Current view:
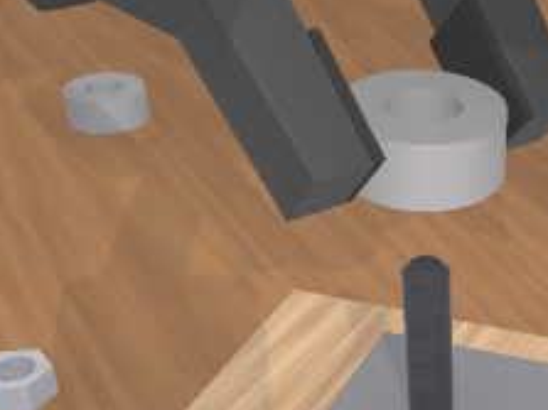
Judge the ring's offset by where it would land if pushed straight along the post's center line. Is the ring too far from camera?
No
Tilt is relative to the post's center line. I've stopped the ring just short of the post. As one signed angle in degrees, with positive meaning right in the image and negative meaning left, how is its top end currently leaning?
2°
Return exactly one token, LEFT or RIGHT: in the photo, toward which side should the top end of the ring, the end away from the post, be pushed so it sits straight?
LEFT
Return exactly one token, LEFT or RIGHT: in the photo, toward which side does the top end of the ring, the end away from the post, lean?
RIGHT
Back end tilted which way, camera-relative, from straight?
Toward the camera.
